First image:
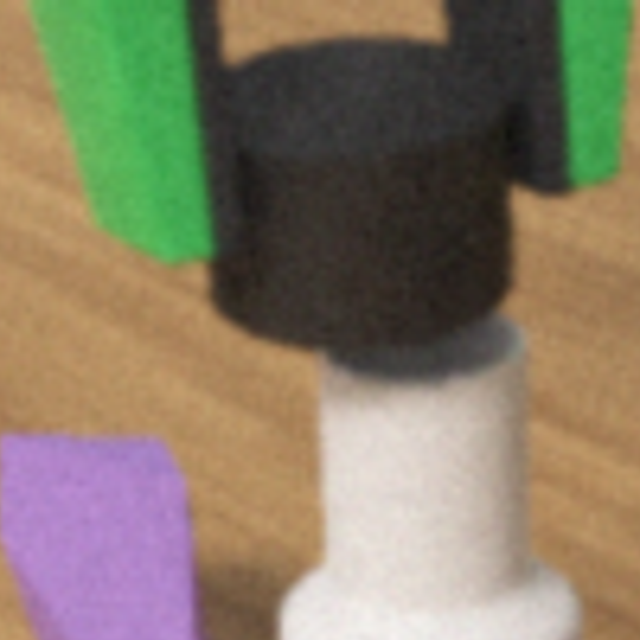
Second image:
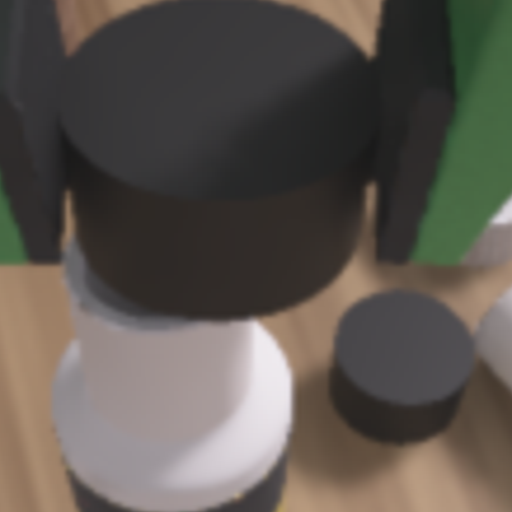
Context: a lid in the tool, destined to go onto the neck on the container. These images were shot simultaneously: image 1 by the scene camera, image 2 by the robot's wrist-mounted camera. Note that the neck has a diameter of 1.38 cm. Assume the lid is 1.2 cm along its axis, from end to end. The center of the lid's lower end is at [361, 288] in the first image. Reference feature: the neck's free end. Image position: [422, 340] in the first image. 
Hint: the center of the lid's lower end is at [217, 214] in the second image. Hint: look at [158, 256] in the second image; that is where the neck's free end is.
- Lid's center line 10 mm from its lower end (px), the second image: [219, 114]
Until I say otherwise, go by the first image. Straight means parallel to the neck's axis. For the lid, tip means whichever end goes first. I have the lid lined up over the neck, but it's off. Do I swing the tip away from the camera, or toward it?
Toward the camera.
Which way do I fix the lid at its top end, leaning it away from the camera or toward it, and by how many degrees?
Away from the camera, 2.3°
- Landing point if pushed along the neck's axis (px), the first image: [364, 354]
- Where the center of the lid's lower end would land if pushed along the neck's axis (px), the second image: [218, 252]
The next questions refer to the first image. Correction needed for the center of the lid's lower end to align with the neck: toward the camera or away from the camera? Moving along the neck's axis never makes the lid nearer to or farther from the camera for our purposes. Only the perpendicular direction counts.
Away
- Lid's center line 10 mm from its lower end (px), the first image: [354, 133]
